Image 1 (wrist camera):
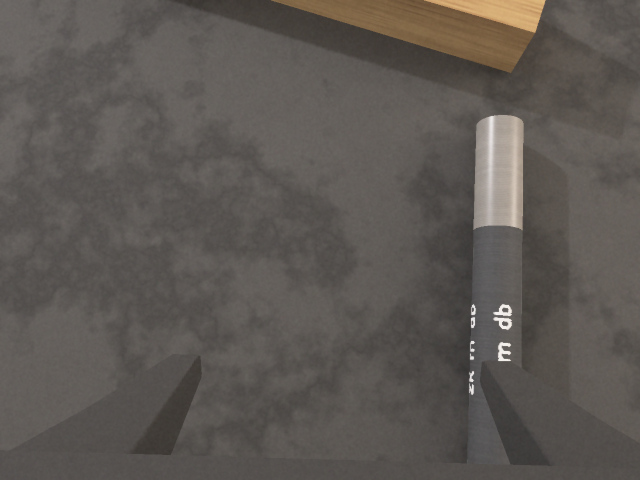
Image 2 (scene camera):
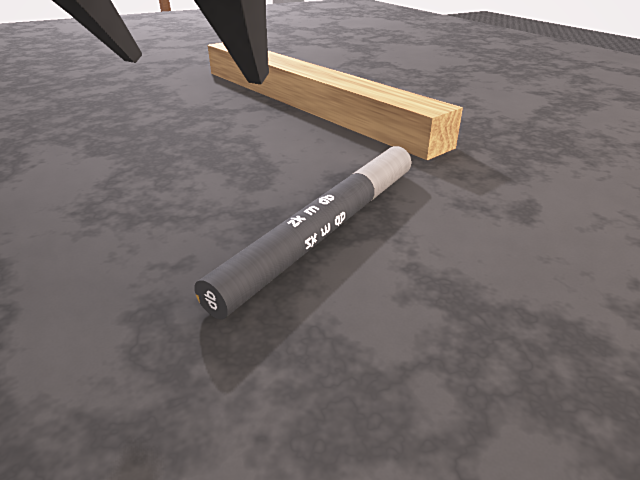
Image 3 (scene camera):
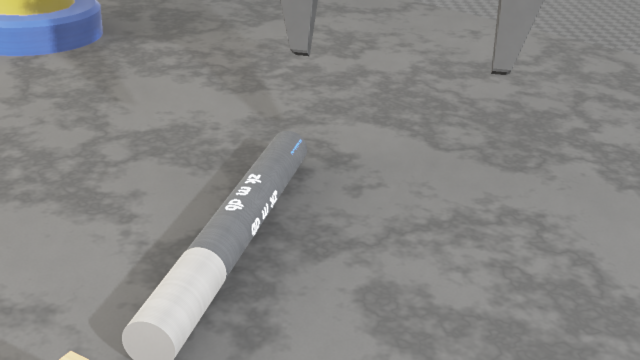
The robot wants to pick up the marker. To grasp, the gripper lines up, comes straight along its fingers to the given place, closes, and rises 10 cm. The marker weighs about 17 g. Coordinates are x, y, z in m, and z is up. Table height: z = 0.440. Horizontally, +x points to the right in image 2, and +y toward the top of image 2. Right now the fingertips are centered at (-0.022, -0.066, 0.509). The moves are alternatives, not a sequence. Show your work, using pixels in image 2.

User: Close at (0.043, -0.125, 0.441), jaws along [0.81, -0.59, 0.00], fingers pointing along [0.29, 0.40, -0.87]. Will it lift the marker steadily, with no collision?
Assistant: Open fingertips: (294, 264) and (434, 327)
Their height above the table: 0.001 m
Way in: a finger hits the marker at (265, 243).
Answer: No.

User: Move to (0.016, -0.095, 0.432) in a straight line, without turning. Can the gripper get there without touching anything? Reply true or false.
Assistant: Path of the gripper's tip: (191, 67) to (291, 264)
Height above the table: 0.069 m to -0.008 m
After 0.080 m, a finger hits the table at (340, 270).
Answer: false
